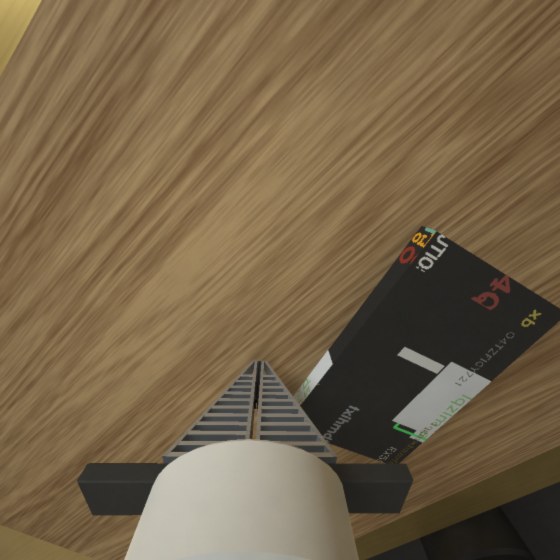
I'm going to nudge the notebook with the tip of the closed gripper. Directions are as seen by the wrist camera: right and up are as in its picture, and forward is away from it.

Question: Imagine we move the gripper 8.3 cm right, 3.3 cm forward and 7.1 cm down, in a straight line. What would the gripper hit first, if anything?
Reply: The notebook

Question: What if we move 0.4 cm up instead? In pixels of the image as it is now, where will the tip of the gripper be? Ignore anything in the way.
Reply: [259, 358]
